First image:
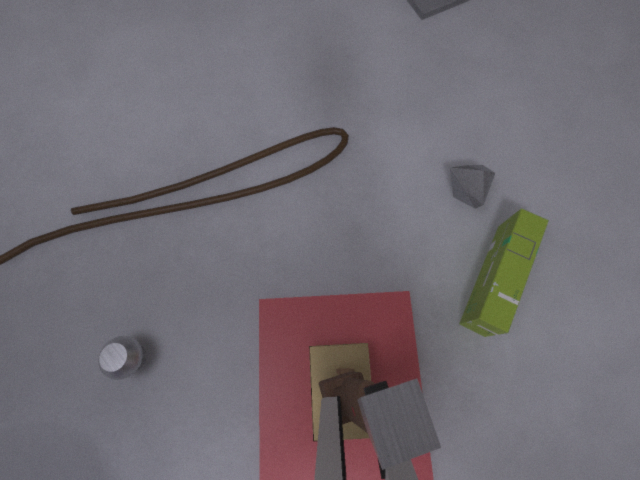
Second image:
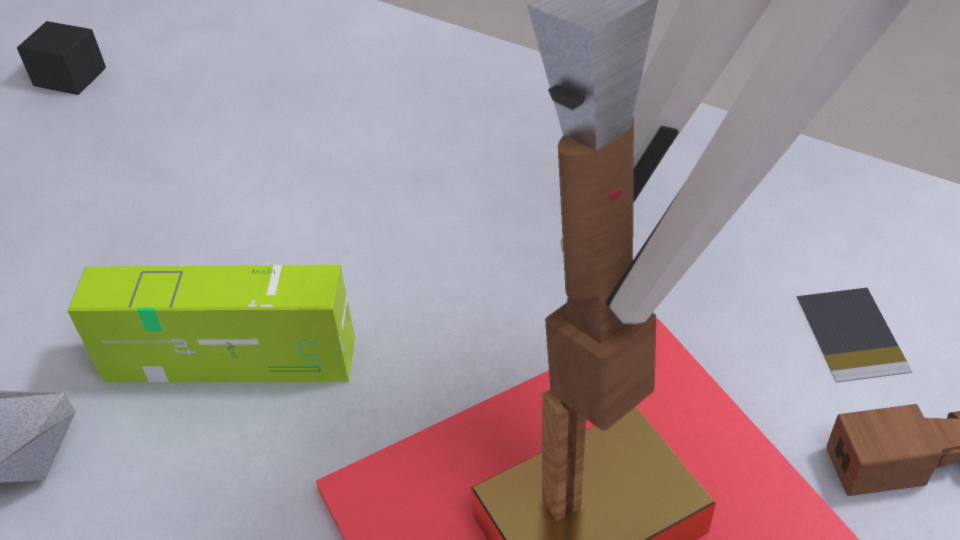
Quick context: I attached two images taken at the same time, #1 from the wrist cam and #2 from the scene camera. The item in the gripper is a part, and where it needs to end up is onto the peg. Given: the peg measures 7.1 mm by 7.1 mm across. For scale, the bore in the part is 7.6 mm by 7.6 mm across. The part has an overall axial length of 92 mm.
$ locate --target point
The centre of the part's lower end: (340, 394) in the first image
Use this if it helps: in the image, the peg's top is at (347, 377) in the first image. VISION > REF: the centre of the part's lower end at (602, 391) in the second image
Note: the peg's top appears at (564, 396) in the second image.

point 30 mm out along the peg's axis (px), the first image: (351, 379)
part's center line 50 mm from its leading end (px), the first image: (362, 405)
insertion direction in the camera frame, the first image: [0.01, 0.31, 0.95]
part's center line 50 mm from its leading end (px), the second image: (597, 208)
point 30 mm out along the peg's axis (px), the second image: (567, 304)
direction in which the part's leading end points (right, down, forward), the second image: [0.09, 0.75, 0.65]
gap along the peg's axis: 1.2 mm
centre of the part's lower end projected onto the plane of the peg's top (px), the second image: (602, 394)
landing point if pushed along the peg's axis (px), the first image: (340, 394)

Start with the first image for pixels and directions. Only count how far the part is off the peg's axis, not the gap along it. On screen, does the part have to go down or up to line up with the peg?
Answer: Up

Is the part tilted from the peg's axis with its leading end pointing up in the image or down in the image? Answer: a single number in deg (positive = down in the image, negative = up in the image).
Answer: 0

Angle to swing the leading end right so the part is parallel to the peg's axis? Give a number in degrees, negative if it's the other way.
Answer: 6

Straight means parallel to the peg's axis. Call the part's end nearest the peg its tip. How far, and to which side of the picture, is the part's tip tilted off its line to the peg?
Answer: 6° to the left

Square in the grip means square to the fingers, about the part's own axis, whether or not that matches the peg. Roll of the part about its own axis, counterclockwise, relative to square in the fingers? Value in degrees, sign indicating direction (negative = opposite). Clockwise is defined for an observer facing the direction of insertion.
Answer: 13

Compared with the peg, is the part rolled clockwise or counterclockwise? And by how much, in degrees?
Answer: counterclockwise, 13 degrees

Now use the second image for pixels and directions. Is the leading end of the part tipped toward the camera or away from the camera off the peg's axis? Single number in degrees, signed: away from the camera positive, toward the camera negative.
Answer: -5

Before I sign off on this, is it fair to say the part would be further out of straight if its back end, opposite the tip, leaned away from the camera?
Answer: Yes
